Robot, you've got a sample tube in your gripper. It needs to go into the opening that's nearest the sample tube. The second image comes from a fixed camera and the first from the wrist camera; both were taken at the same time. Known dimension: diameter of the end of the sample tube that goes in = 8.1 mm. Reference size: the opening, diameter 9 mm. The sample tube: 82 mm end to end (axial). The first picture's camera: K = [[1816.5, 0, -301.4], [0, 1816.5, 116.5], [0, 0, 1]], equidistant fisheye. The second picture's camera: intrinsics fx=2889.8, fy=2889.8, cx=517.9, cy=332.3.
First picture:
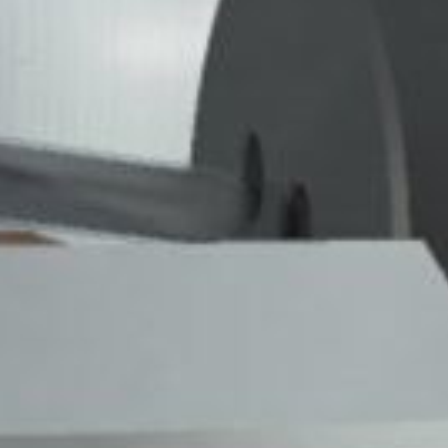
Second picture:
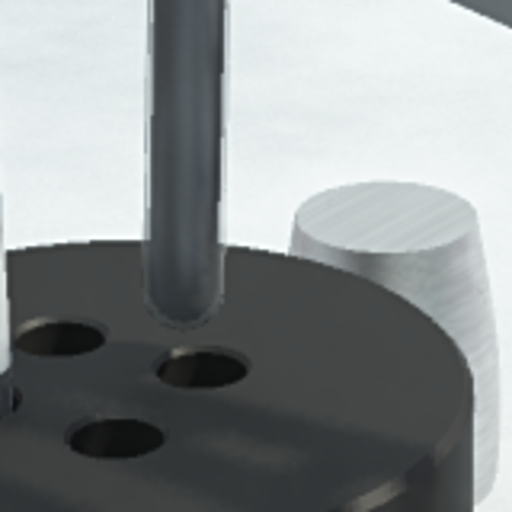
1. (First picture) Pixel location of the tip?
(253, 216)
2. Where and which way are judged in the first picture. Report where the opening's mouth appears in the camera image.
(294, 230)
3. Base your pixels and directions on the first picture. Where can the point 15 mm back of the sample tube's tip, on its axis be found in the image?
(103, 195)
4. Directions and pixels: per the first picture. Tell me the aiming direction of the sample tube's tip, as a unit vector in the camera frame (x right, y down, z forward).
[0.99, 0.14, 0.00]
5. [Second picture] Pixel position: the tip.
(182, 328)
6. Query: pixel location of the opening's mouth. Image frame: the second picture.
(201, 366)
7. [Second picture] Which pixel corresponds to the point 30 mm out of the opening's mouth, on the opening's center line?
(193, 84)
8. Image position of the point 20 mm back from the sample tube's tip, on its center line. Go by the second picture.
(186, 133)
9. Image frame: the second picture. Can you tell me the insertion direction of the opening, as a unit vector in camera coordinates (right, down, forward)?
[-0.02, 0.90, 0.43]
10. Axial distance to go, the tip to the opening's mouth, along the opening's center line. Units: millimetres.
3.5 mm
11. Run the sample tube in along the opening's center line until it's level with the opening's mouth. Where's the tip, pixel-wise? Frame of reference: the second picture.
(183, 359)
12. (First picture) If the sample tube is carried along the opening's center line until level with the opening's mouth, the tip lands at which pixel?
(288, 216)
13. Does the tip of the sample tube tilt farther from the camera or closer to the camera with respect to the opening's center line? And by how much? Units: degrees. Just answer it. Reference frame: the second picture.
7° closer
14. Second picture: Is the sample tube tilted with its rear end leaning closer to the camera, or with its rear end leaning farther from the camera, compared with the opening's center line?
farther
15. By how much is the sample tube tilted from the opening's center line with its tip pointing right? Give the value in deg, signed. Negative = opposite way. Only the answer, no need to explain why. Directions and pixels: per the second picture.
-3
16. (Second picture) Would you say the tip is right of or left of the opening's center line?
left
